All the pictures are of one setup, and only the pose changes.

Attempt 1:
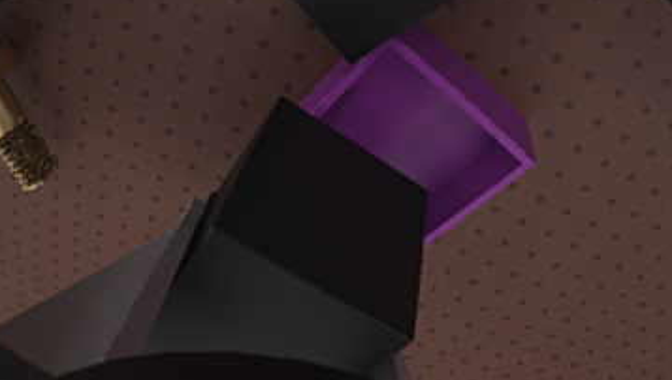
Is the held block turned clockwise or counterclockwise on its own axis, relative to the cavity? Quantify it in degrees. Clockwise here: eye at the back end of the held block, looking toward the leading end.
counterclockwise, 6 degrees
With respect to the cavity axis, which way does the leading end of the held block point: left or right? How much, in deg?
0 degrees
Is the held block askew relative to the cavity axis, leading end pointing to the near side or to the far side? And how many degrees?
0 degrees
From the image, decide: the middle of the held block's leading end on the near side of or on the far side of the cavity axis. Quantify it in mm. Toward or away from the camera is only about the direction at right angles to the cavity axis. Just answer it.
far side, 13 mm

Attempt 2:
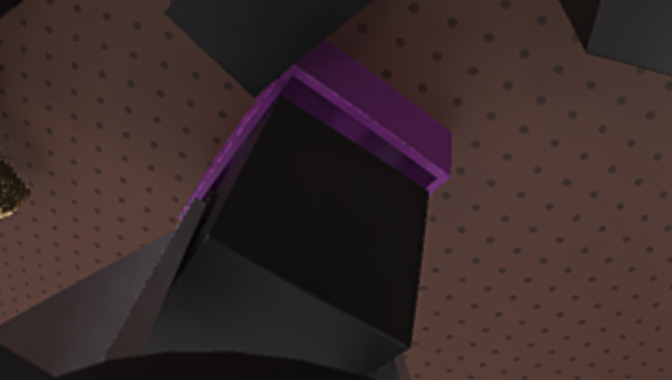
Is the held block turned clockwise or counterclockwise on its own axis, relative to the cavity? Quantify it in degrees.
counterclockwise, 2 degrees
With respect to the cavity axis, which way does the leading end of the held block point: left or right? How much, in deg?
0 degrees
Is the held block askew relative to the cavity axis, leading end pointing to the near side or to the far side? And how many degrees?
near side, 1 degree
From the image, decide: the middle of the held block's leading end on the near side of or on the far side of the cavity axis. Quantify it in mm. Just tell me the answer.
0 mm
